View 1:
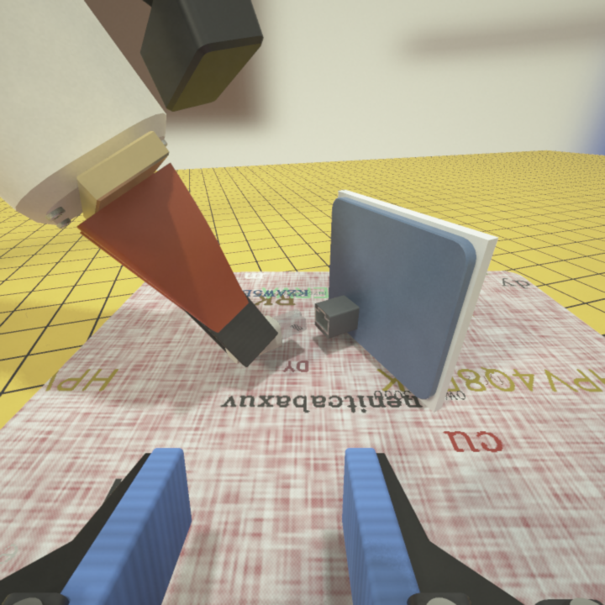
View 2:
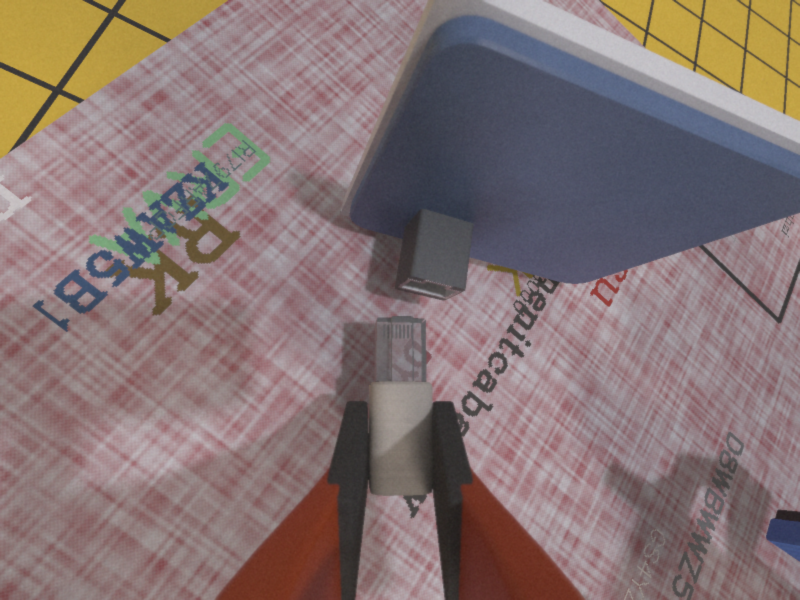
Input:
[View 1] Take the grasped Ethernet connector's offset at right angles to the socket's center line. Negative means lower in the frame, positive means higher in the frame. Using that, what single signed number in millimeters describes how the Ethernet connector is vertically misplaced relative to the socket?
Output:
+3.6 mm
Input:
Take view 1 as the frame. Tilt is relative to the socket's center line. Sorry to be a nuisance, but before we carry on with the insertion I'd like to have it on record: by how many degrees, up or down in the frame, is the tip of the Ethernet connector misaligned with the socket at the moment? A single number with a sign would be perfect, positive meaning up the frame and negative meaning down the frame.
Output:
+4°
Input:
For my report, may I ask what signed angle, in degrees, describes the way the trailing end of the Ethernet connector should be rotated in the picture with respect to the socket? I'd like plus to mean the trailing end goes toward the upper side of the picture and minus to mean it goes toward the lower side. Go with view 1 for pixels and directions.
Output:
+4°
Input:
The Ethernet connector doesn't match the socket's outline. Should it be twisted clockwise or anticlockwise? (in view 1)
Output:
clockwise
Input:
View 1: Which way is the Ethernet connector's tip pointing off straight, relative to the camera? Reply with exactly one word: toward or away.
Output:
away
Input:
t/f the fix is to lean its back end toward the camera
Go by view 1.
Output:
false
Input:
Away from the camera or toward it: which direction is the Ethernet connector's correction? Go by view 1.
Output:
Toward the camera.
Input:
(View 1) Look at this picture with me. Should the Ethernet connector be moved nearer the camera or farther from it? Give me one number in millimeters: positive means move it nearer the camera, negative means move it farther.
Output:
+4.9 mm
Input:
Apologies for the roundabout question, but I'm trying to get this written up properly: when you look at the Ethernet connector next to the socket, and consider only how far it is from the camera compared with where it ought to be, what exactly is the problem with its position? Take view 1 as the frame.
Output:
It's too far from the camera
